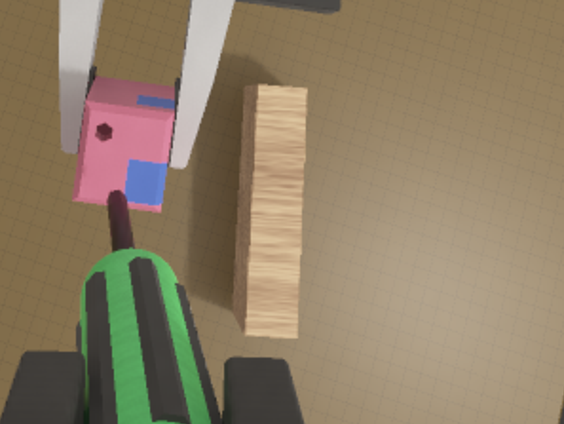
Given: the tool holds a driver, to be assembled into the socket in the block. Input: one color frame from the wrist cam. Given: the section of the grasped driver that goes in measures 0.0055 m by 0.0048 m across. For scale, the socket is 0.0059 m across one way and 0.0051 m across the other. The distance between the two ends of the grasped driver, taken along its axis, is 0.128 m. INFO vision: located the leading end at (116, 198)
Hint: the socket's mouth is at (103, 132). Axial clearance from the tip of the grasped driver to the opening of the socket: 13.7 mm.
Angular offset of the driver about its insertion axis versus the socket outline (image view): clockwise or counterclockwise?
clockwise
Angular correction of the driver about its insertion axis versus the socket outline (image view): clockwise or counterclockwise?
counterclockwise
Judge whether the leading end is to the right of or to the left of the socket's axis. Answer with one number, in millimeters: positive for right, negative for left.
+7.8
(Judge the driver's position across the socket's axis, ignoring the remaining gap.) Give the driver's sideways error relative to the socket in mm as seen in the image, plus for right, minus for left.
+7.8 mm
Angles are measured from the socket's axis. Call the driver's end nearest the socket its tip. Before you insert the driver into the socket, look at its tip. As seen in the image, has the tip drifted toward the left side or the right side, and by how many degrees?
The left side, 6 degrees
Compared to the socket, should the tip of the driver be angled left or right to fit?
Right.
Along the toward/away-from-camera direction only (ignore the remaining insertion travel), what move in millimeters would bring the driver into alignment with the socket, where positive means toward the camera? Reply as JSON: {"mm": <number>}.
{"mm": 13.4}
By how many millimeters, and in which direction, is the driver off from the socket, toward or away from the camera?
13.4 mm away from the camera
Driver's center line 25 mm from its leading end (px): (121, 232)
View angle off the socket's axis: 16°
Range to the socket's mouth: 27.0 cm
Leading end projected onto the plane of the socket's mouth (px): (119, 182)
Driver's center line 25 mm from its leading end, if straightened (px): (110, 232)
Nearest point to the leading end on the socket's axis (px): (99, 145)
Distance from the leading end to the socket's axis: 15.5 mm
